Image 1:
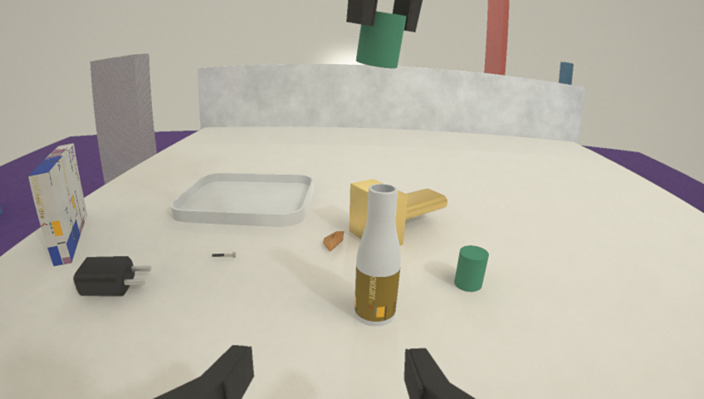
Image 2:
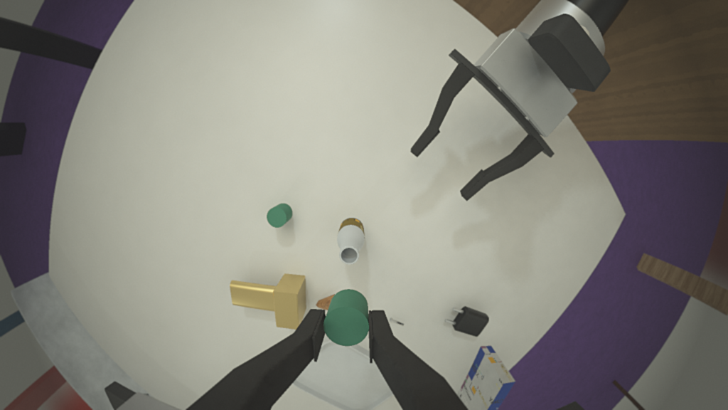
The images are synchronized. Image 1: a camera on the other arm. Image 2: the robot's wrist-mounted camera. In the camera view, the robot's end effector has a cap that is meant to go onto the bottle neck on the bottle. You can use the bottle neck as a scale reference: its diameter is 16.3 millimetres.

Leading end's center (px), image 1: [376, 64]
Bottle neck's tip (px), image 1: [383, 188]
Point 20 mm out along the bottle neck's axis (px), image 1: [385, 153]
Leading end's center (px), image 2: [349, 306]
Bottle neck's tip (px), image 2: [349, 255]
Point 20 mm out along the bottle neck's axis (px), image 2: [348, 264]
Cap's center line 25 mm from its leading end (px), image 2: [346, 324]
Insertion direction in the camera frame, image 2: [-0.02, -0.16, 0.99]
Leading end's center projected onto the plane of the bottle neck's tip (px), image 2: [351, 263]
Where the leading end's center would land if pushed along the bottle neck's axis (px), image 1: [371, 185]
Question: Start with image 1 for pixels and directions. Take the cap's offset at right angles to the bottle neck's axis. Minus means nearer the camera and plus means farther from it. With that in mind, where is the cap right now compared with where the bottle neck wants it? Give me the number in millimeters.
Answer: +4 mm
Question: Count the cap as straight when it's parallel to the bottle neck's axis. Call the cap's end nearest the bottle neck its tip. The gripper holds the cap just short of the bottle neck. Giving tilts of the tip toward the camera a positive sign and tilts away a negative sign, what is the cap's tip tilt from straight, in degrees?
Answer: -6.1°
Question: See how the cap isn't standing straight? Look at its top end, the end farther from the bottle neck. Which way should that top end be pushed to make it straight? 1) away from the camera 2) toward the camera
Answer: 1
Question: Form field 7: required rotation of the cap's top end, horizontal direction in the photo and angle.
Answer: Left, 7.1°
